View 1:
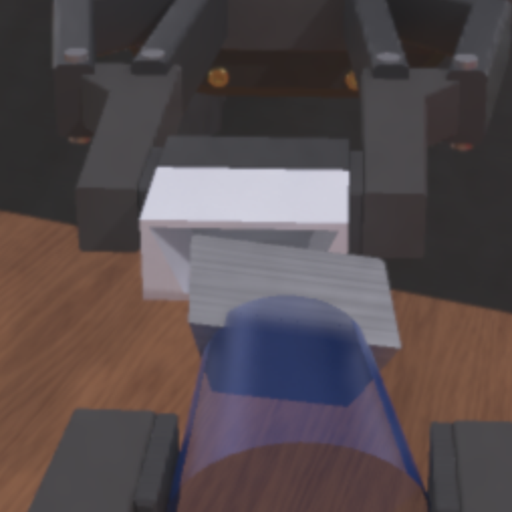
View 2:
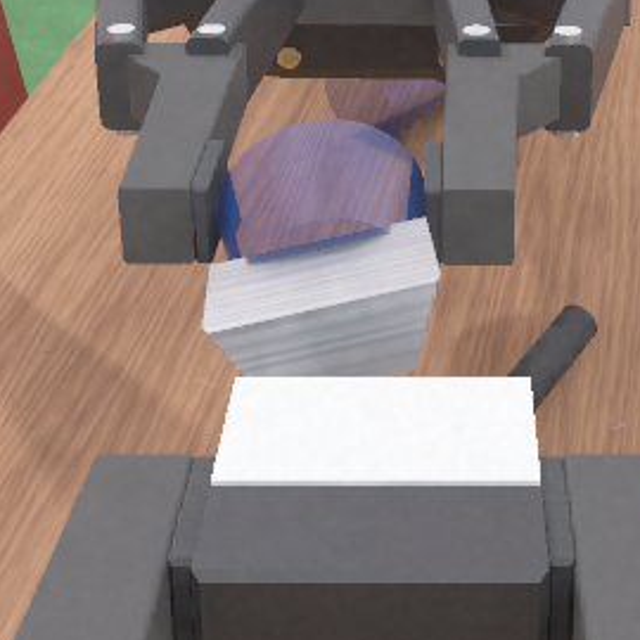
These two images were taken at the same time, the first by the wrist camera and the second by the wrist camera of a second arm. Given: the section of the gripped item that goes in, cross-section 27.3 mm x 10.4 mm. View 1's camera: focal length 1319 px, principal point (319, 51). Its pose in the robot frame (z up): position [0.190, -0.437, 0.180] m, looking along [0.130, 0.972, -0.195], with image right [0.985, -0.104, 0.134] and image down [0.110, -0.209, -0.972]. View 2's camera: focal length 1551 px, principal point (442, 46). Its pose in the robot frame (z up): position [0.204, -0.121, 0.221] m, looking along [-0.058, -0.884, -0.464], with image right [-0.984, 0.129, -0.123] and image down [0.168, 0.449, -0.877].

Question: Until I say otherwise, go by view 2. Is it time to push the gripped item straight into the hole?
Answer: Not yet. Swing the gripped item's back end 5 degrees right and 6 degrees towards the camera, pivoting on its leading end. Turn it 11 degrees counterclockwise, as seen from its back end. Shift the gripped item 6.5 mm right and 3.4 mm away from the camera. Then slide it straight in.
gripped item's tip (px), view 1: (281, 275)
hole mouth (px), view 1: (244, 261)
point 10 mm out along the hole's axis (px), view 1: (238, 296)
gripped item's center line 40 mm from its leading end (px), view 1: (297, 480)
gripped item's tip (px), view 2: (331, 347)
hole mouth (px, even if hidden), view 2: (383, 433)
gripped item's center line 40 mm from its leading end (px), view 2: (323, 224)
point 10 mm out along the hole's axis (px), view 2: (386, 383)
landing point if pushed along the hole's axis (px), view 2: (324, 400)
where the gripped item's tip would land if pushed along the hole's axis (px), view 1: (285, 238)
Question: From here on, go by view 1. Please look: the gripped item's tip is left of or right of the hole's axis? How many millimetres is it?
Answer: right, 5.6 mm
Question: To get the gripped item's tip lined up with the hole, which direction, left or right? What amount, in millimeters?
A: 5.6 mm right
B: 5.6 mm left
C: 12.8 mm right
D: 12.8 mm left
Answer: B
